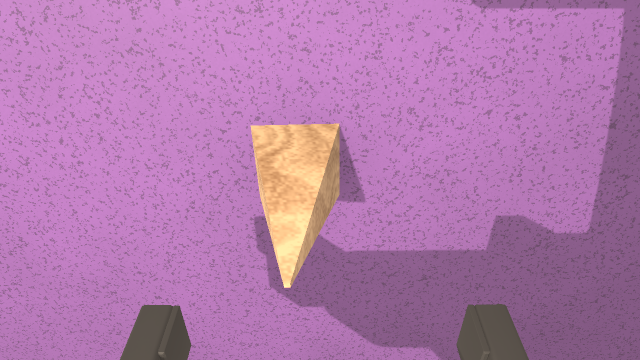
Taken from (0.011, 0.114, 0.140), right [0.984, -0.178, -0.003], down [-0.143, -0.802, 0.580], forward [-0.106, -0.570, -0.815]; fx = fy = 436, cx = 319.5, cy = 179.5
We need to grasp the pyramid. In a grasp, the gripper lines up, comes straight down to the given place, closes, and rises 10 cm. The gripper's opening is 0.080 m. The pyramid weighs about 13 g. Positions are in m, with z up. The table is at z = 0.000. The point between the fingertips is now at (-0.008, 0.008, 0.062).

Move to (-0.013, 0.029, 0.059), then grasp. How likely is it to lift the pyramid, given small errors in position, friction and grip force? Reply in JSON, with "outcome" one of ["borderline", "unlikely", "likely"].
{"outcome": "borderline"}

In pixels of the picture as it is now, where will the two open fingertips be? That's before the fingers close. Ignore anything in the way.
(141, 271) and (439, 271)

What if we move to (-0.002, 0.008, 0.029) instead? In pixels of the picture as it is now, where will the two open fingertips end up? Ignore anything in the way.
(224, 244) and (453, 243)

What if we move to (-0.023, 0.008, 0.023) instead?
(173, 240) and (391, 239)
